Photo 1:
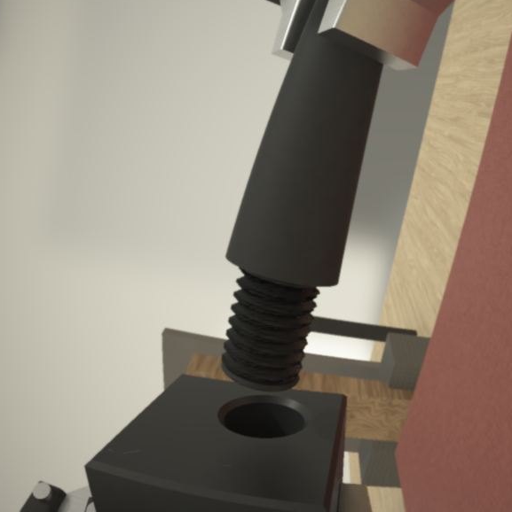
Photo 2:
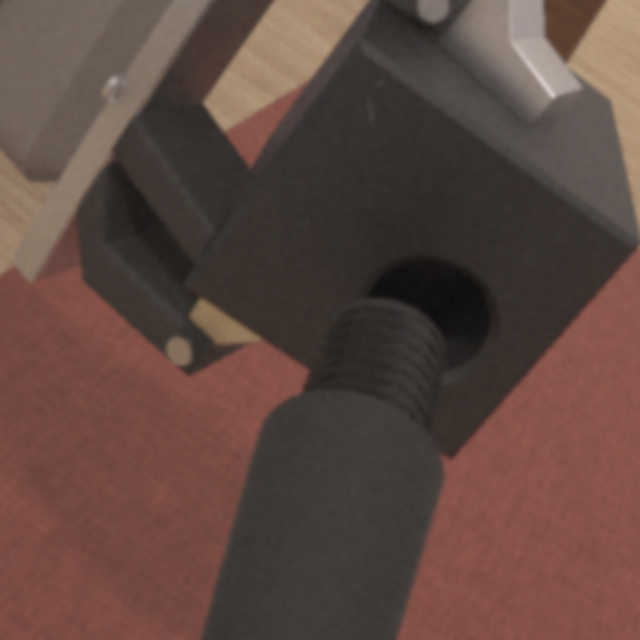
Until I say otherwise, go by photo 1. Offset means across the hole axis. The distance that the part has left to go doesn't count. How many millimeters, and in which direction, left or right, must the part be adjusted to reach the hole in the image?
0.9 mm, right
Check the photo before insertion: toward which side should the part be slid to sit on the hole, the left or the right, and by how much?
The right, 0.9 mm
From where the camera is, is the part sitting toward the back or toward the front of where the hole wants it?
front
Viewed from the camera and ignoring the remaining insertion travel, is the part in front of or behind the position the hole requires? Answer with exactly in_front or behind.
in_front
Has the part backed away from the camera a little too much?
No
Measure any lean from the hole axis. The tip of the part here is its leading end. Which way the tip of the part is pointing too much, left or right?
It points too much to the left.
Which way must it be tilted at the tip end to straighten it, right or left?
right
